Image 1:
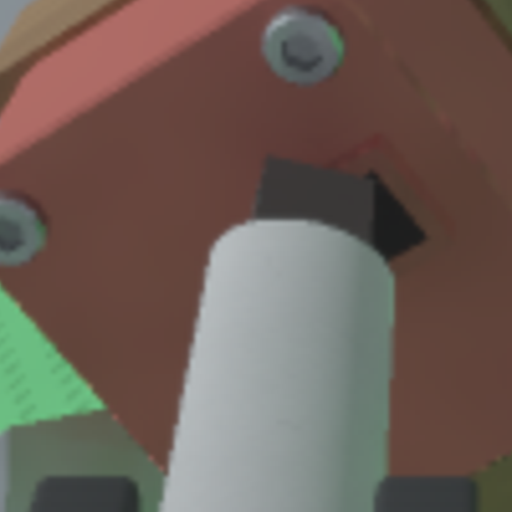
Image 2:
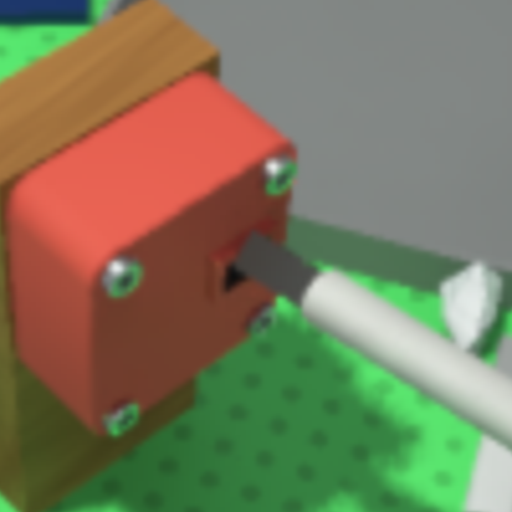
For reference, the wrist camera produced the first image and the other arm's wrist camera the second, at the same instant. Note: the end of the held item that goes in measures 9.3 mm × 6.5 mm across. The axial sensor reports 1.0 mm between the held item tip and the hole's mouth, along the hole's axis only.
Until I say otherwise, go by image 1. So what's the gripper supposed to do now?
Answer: Tilt the held item's tail end 5 degrees to the left and 8 degrees away from the viewer, pivoting on its leading end. Turn it 50 degrees anticlockwise, as seen from its tail end. Move the held item 4 mm to the right and 3 mm away from the viewer. Then push it straight in.
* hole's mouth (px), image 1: (351, 233)
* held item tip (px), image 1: (311, 200)
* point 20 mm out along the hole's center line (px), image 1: (309, 366)
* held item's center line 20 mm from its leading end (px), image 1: (298, 309)
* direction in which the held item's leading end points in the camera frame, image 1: [0.00, -0.35, 0.94]
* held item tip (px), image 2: (251, 251)
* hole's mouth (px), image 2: (247, 265)
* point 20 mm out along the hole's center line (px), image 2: (331, 339)
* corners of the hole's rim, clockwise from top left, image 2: (225, 266), (272, 234), (268, 265), (222, 296)
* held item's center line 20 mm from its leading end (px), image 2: (351, 314)
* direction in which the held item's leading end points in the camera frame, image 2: [-0.77, -0.54, 0.32]
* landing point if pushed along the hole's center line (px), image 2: (247, 248)
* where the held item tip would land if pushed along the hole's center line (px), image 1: (313, 193)
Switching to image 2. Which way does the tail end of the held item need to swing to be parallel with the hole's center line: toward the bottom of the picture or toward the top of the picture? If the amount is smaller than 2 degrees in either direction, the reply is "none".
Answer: down
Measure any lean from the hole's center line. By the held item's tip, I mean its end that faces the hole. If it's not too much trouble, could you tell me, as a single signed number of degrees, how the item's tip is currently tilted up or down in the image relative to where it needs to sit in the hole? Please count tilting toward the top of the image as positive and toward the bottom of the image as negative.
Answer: -8°
